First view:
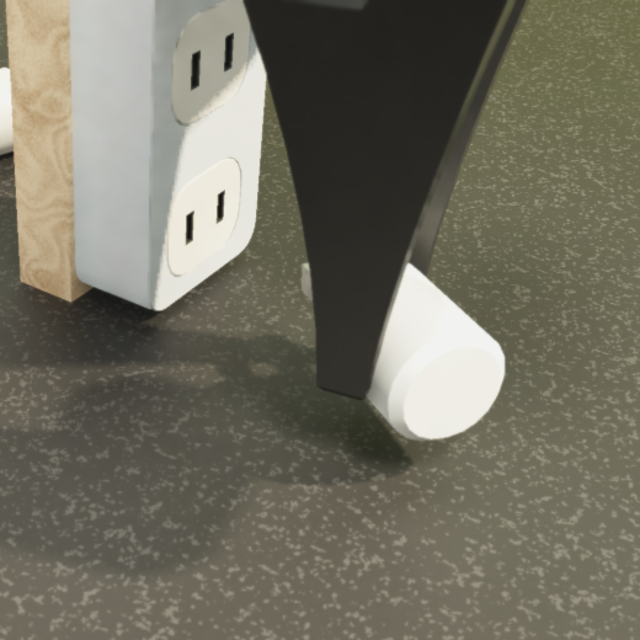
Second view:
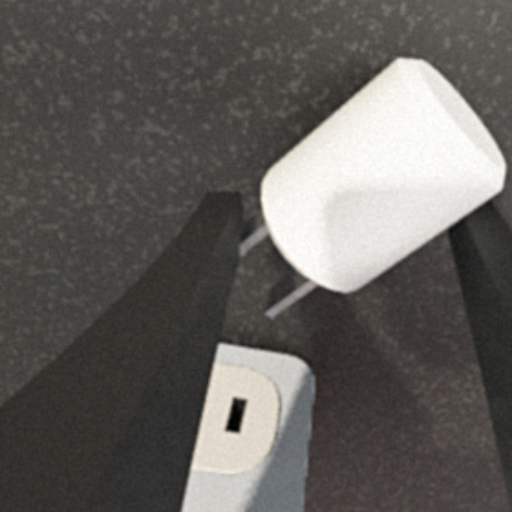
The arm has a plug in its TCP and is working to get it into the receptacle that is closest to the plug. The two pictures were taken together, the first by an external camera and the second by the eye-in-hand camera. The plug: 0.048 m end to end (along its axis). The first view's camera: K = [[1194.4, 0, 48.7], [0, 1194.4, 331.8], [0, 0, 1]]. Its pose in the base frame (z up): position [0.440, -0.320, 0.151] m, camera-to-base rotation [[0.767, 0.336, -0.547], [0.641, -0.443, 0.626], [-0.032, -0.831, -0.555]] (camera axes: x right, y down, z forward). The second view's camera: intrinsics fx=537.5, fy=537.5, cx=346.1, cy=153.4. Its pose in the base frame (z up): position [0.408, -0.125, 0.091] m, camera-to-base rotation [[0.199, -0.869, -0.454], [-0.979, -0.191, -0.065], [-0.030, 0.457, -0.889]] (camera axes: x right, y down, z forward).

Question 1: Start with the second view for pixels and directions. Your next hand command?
Tilt the plug's back end 34 degrees to the left and 7 degrees away from the viewer, pivoting on its tip. Move the plug 0.004 m to the left and 0.001 m away from the viewer. Then push it straight in.
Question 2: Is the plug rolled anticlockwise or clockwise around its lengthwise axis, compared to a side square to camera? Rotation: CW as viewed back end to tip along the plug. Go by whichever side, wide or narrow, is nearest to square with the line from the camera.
Anticlockwise
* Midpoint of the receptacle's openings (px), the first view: (205, 217)
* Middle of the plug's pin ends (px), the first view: (332, 269)
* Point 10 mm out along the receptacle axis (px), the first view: (242, 230)
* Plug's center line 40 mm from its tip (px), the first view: (430, 371)
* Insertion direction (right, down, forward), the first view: [-0.77, -0.34, 0.55]
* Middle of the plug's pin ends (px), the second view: (242, 283)
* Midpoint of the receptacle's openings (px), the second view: (205, 409)
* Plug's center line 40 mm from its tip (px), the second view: (420, 145)
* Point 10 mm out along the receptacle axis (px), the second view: (209, 376)
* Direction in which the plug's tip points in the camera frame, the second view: [-0.72, 0.59, 0.35]
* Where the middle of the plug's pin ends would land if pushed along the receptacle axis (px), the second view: (223, 413)
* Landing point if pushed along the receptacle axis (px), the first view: (196, 223)
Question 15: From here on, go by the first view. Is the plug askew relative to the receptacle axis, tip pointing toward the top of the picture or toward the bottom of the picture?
Up
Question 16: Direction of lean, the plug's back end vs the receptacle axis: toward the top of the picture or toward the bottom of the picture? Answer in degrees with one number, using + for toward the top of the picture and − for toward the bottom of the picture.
-17
